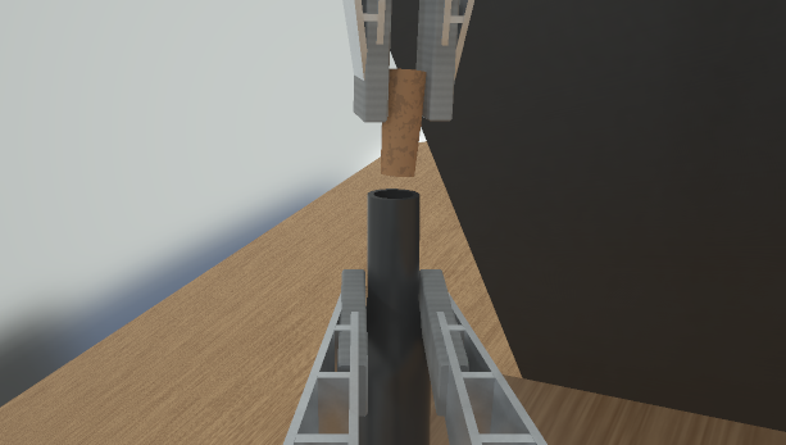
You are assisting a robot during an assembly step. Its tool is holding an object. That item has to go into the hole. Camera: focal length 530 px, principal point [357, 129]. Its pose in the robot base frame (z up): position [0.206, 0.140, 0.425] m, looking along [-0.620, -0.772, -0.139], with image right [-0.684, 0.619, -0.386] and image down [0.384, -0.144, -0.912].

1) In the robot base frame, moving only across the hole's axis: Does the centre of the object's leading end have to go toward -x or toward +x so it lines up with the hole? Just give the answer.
+x
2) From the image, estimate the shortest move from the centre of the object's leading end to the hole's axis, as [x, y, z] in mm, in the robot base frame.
[1.5, 0.0, 0.5]
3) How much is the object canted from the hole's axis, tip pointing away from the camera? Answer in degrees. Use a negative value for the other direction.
-4.1
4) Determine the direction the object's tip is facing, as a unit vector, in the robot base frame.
[0.41, -0.22, -0.88]
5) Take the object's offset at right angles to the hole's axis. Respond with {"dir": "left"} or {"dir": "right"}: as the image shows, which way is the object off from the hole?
{"dir": "right"}
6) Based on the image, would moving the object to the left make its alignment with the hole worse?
No
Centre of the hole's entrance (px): [393, 194]
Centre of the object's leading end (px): [397, 174]
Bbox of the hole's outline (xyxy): [373, 189, 413, 198]
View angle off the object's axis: 83.6°
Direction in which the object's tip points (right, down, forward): [-0.08, 1.00, 0.03]
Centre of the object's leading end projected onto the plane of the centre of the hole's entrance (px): [397, 193]
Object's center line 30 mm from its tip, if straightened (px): [398, 75]
